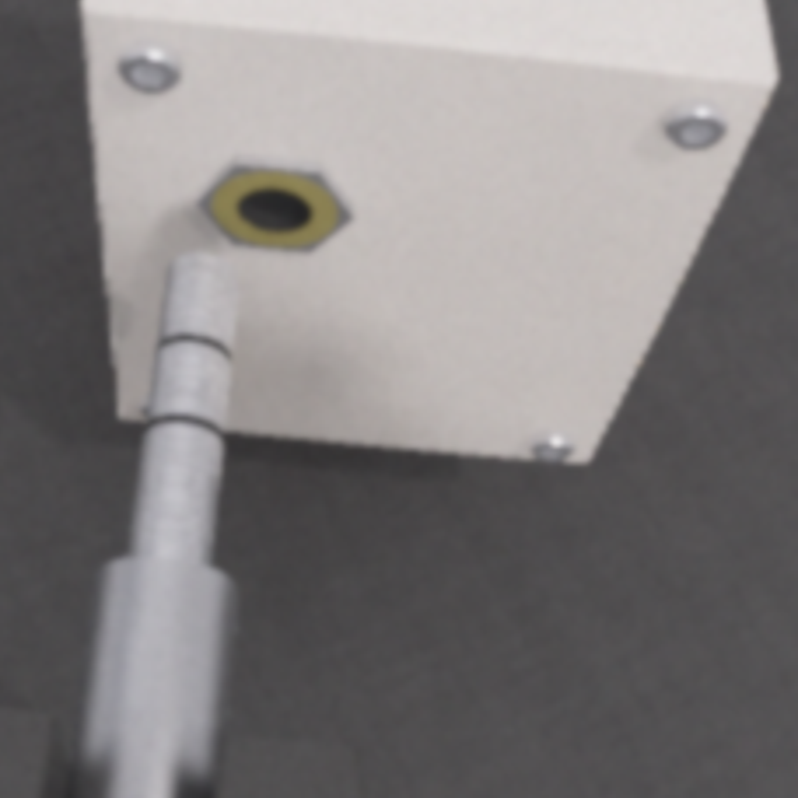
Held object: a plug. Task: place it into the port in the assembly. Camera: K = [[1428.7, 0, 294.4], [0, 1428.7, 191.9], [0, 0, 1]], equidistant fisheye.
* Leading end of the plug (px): [203, 266]
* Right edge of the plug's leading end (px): [229, 268]
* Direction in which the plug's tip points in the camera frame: [0.06, -0.78, 0.62]
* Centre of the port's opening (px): [274, 210]
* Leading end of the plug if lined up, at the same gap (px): [267, 271]
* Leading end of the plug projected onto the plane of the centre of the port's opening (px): [212, 205]
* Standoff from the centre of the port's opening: 6.6 mm

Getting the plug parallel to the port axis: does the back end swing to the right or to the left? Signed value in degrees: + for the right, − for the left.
-1
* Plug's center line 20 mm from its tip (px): [179, 470]

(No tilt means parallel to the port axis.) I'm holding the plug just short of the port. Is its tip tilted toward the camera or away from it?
Away from the camera.

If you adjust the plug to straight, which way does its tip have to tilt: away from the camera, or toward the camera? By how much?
Toward the camera, 2 degrees
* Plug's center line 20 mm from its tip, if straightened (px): [174, 473]

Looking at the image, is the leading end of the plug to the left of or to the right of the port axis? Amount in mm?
Left, 5.6 mm
